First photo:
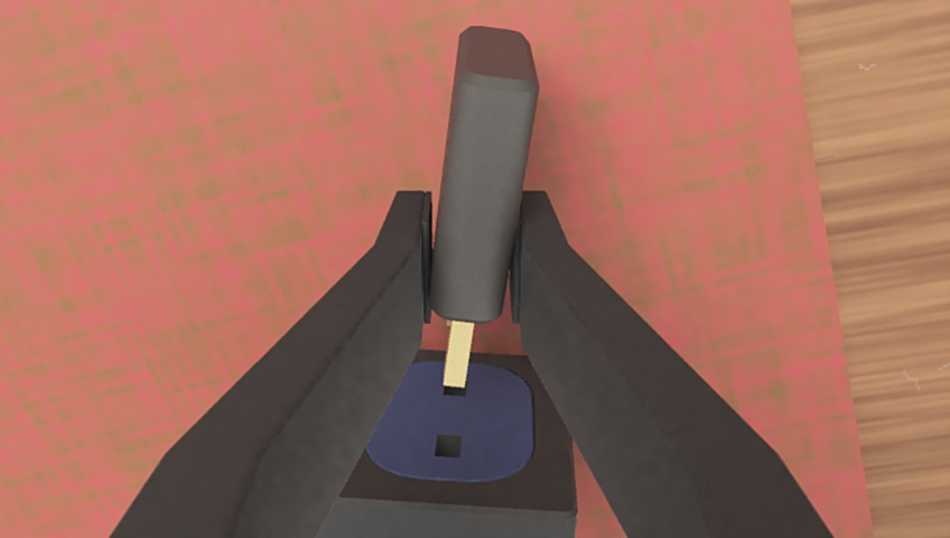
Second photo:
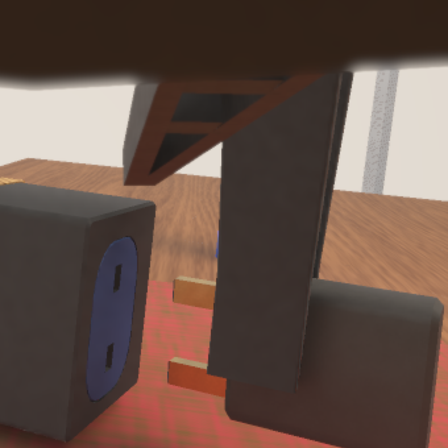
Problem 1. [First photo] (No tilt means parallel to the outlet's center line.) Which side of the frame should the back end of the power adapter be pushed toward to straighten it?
Left
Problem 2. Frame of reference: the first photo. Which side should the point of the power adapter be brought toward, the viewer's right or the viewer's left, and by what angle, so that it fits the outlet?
The viewer's right, 5°
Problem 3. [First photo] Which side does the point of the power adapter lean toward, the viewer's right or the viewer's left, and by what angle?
The viewer's left, 5°
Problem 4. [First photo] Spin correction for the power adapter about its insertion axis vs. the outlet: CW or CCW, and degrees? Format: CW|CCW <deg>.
CW 3
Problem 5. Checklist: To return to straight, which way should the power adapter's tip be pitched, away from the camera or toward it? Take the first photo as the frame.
The tip should be pitched 2° toward the camera.
